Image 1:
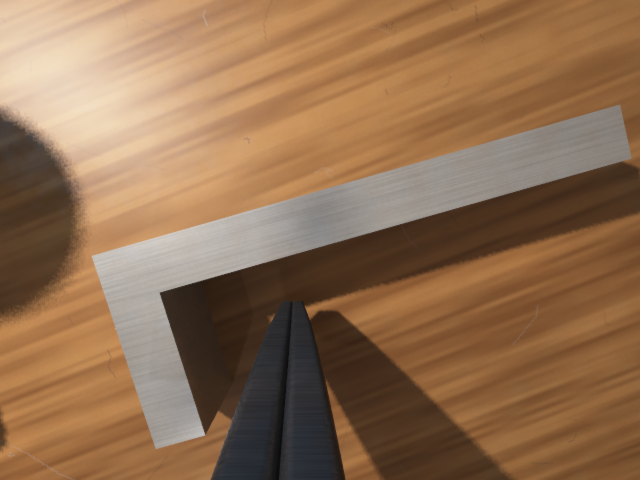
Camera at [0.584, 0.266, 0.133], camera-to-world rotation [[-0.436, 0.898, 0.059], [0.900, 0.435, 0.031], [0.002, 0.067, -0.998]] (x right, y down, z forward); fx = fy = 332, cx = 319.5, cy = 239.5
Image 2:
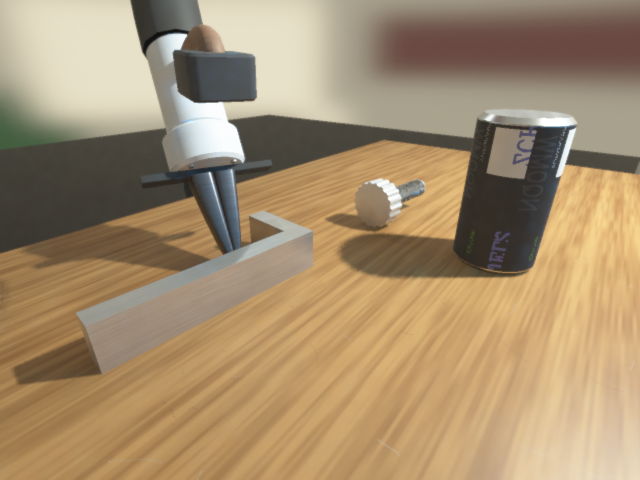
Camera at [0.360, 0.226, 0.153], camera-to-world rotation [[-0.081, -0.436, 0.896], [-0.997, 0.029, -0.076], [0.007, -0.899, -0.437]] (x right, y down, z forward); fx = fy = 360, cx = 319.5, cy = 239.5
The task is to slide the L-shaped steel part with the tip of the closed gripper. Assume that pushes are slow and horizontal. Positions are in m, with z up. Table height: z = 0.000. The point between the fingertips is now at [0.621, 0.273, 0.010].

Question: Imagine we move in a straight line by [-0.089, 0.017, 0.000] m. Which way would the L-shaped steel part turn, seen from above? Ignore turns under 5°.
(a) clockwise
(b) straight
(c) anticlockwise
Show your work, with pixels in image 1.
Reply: The push goes from [293, 312] to [441, 117].
In image 1, it goes mostly up.
The center of mass is at [313, 241].
The push's line passes right of the center of mass.
Pushing up, right of the center of mass, turns it counterclockwise.
Answer: c

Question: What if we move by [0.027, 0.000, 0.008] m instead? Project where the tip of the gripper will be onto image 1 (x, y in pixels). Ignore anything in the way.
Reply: [259, 385]
